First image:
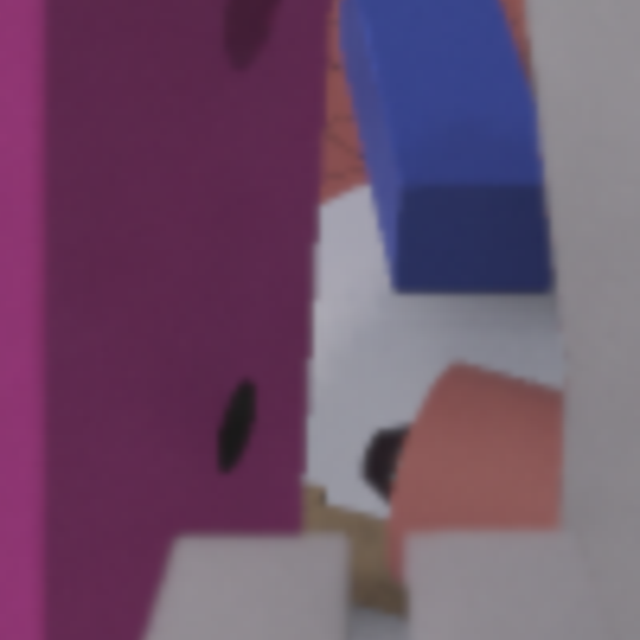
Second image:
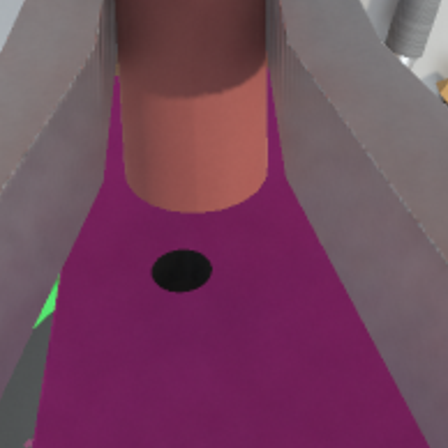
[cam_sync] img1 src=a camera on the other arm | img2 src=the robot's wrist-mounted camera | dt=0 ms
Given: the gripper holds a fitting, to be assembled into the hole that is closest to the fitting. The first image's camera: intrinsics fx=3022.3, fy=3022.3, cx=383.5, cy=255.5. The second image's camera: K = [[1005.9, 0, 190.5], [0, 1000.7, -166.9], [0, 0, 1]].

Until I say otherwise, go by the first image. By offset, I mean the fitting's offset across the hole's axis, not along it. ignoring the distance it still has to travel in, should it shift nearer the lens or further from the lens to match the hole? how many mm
further from the lens, 3.6 mm
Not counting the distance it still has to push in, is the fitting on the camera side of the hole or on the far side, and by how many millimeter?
On the camera side, 3.6 mm.
